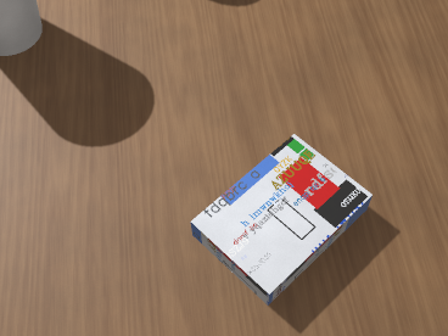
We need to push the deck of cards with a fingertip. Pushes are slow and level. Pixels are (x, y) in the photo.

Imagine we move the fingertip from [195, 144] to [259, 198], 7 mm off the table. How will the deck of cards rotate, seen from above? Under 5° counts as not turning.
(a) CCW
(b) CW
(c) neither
c
